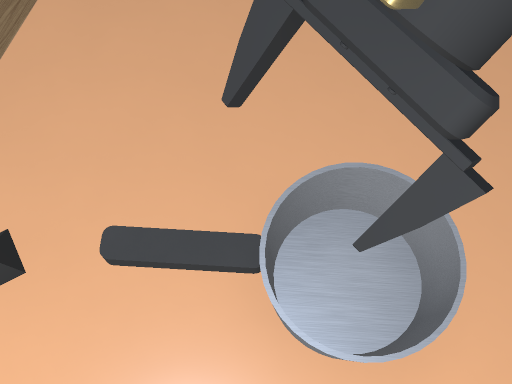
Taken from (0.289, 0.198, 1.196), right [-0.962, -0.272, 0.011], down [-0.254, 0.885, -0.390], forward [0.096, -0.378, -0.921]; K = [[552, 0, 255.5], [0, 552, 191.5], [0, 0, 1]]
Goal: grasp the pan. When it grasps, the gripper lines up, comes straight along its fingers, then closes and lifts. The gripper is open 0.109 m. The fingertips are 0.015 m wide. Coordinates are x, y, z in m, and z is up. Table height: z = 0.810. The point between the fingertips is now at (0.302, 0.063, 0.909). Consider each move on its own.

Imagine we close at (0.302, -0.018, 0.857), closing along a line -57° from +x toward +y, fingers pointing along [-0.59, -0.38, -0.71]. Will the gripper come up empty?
Yes

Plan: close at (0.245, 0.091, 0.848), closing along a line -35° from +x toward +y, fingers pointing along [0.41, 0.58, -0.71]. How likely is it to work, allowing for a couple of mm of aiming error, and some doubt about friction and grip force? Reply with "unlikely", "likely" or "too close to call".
unlikely

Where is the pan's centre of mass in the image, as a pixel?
(342, 270)
